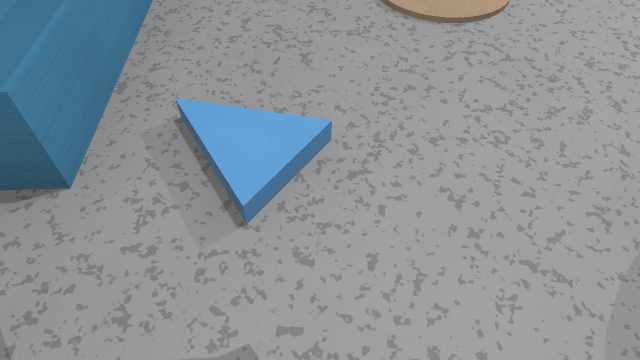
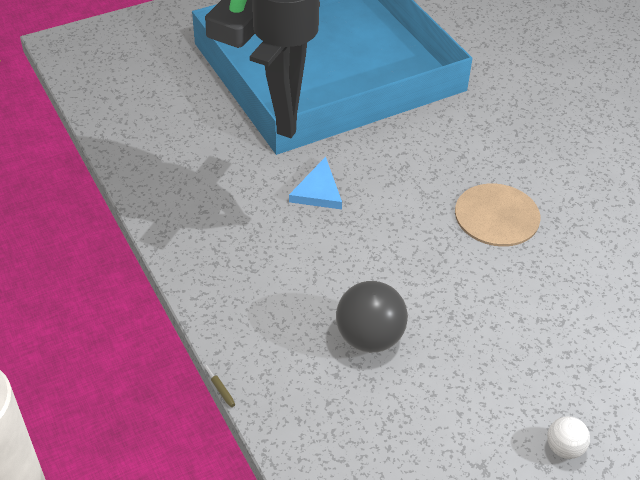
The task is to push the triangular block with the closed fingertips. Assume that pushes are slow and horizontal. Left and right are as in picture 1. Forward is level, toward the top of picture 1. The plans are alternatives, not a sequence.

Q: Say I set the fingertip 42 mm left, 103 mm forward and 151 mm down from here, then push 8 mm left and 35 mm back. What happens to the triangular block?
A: It slides along with almost no turn.

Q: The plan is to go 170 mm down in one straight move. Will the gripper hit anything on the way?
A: Yes.

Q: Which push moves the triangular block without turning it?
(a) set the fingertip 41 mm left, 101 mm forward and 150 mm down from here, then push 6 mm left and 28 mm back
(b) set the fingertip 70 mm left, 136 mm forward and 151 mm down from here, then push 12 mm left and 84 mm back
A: (a)

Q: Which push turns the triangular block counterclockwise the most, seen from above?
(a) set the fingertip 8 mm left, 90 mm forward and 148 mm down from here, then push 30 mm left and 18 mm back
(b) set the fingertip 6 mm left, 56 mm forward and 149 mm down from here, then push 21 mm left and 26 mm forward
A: (b)

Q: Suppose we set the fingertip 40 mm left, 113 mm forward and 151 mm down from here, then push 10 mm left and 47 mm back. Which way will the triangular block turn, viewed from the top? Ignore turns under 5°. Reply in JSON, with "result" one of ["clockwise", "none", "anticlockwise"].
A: {"result": "none"}

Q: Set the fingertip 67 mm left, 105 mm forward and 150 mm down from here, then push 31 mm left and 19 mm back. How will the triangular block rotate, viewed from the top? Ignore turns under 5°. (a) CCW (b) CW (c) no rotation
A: a

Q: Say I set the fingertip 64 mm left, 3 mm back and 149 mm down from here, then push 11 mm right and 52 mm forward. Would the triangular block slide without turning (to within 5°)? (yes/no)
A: no

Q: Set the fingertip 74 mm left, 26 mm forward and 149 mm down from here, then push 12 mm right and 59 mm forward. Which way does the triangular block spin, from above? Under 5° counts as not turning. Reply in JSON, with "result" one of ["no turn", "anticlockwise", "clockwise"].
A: {"result": "clockwise"}

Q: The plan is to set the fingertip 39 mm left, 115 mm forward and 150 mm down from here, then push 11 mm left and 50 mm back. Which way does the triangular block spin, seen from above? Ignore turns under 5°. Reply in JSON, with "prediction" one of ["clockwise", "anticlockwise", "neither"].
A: {"prediction": "neither"}
